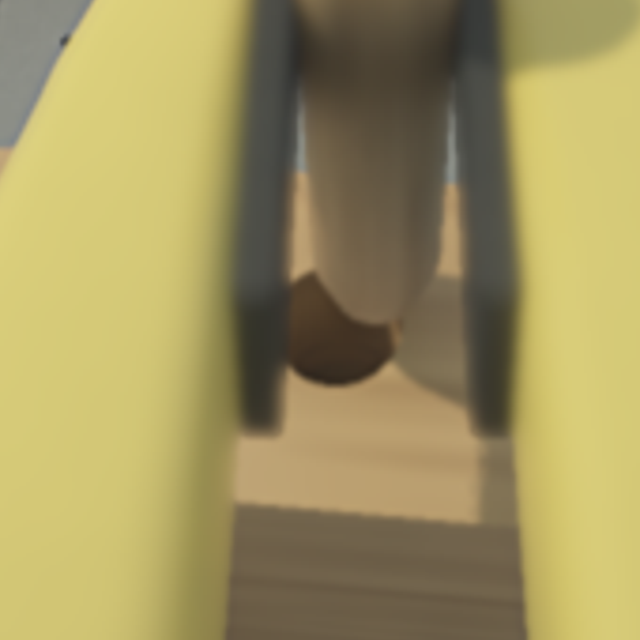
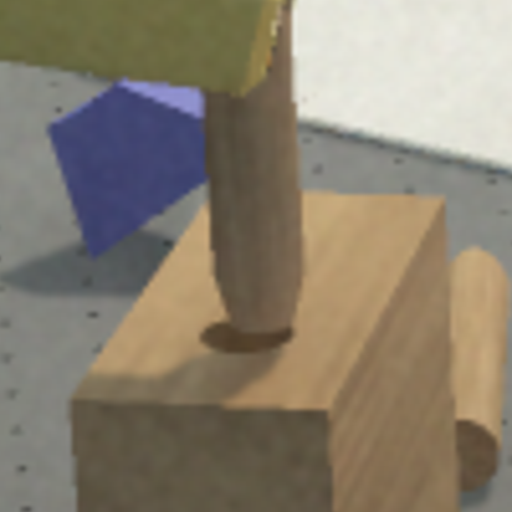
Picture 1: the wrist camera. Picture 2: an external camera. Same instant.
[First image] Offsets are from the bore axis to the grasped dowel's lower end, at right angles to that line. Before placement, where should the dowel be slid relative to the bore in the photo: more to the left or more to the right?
It should be slid more to the left.
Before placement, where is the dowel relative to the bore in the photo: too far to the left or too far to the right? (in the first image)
It's too far to the right.
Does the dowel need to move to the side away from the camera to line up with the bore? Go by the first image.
No
